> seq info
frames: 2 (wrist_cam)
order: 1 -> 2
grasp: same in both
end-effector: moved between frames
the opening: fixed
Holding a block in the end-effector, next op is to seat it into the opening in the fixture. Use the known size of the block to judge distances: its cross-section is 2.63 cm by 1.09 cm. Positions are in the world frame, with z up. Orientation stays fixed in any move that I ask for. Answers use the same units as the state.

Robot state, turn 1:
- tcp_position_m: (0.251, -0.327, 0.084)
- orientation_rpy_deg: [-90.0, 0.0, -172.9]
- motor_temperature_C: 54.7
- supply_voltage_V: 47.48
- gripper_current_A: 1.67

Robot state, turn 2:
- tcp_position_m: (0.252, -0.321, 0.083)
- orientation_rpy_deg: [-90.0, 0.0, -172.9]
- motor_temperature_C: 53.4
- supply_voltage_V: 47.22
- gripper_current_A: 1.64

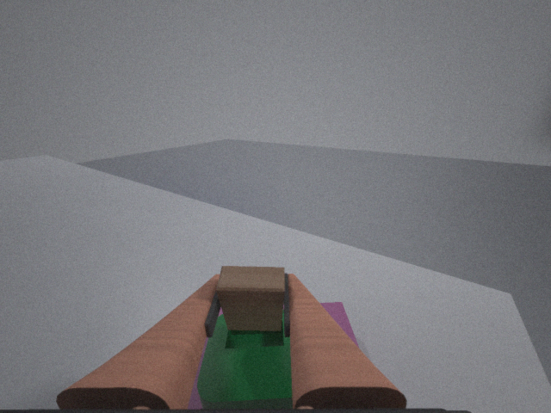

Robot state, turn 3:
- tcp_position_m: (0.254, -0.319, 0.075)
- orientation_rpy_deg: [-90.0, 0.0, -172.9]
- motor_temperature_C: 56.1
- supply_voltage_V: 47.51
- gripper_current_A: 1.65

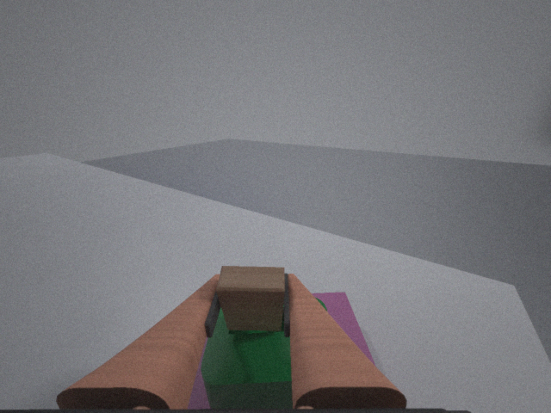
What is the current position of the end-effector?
(0.254, -0.319, 0.075)
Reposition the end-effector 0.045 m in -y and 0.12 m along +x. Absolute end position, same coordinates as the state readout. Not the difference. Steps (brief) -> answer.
Now at (0.254, -0.319, 0.075)
Move by (0.120, -0.045, 0.000)
x: 0.254 + 0.120 = 0.374
y: -0.319 - 0.045 = -0.364
z: 0.075 + 0.000 = 0.075
So: (0.374, -0.364, 0.075)
